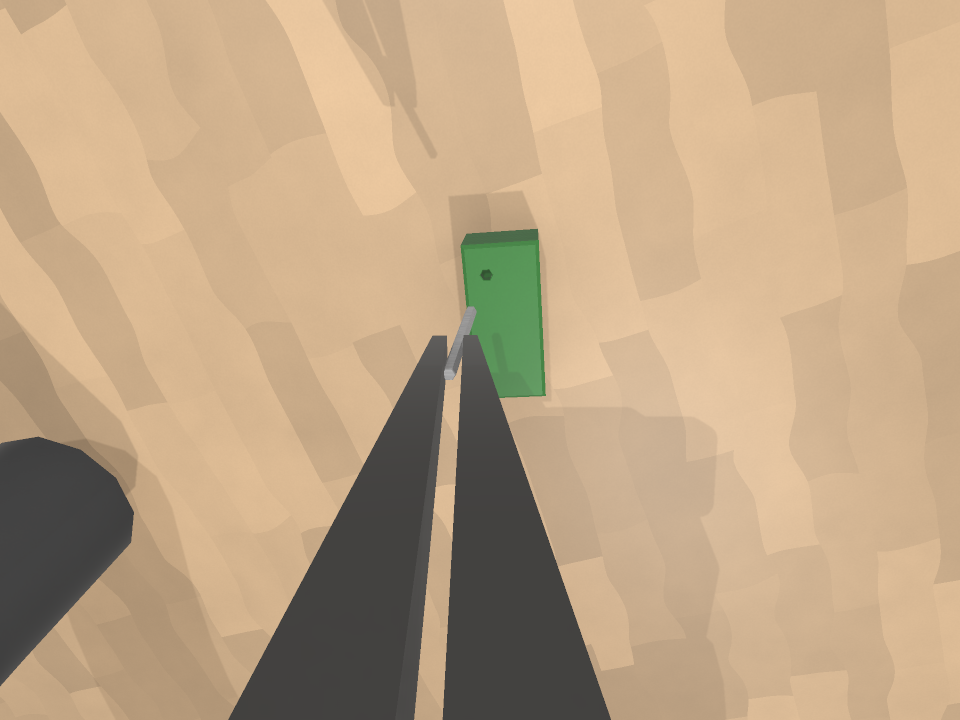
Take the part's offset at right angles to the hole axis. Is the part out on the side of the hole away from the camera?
Yes
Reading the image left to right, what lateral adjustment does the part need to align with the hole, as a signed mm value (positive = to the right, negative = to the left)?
+1.7 mm
